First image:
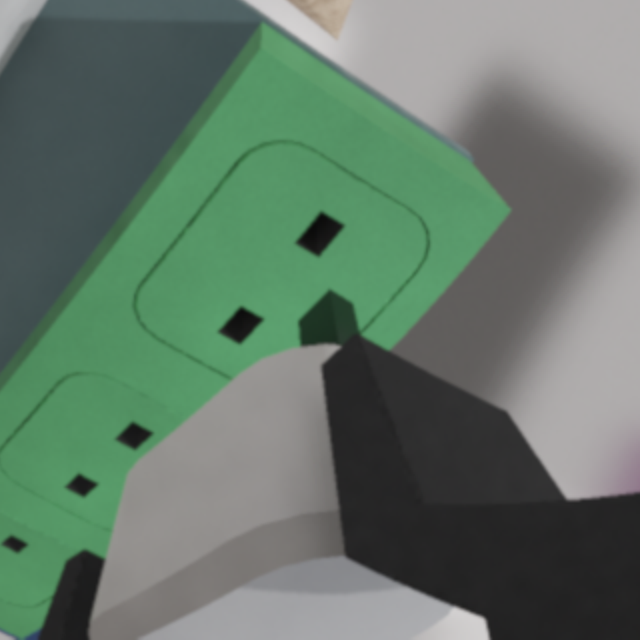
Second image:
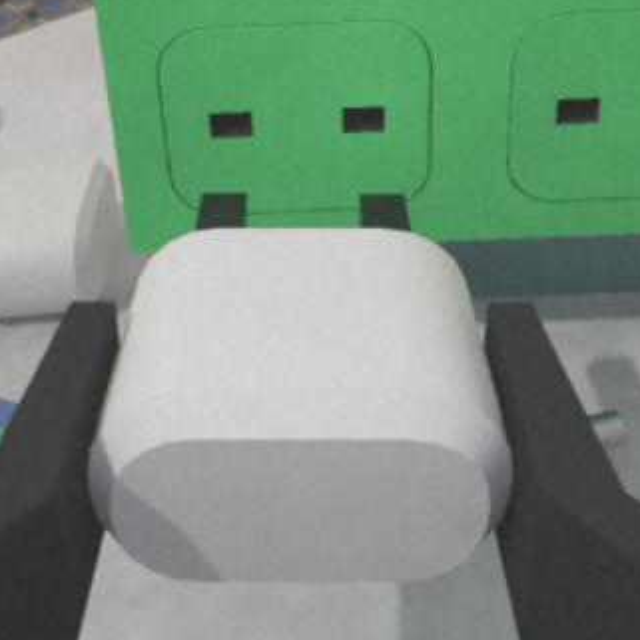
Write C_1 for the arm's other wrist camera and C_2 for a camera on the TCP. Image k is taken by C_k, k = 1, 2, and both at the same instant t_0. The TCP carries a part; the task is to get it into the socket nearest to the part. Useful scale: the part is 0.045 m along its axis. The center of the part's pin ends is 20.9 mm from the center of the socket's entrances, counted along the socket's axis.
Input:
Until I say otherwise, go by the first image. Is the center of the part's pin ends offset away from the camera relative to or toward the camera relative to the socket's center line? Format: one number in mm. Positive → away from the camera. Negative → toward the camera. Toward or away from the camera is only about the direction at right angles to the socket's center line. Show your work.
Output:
The first image: tip at (272, 360), socket at (279, 282)
The second image: tip at (303, 203), socket at (297, 122)
Let g be the gap along the axis, d the offset away from the first image's camera, and s the offset to the right in the first image
s ≈ -1.3 mm
In the first image it looks 11.2 mm out along the axis: 0.52 g + 0.85 d + 0.01 s = 11.2
In the second image it looks 11.2 mm out along the axis: 0.51 g - 0.56 d - 0.66 s = 11.2
Solving: g = 20.8 mm, d = 0.5 mm
=> 0.5
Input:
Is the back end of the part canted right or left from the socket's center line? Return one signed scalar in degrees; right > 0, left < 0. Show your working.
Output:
Tip at (272, 360)
30 mm back along its center line: (274, 528)
If it were straight, that would be at (274, 528)
The difference has a component of 0.0 px left
At about 10.36 px/mm, that's 0.0 / 10.36 = 0.0 mm
Its back end leans asin(0.0 / 30) = 0° that way
=> 0
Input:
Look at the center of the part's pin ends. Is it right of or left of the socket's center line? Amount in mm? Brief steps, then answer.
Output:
Tip at (272, 360), socket at (279, 282)
Gap along the axis ≈ 20.9 mm
Pushed straight in, it lands at (271, 284)
Its miss has a component of 8.1 px left
Scale that way ≈ 6.21 px/mm
Offset = 8.1 / 6.21 = 1.3 mm
=> left, 1.3 mm
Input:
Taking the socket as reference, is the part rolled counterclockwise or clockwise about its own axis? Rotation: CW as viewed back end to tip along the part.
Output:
clockwise
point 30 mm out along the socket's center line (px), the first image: (283, 400)
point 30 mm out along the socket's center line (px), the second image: (294, 241)
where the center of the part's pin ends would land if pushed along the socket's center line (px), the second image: (303, 126)
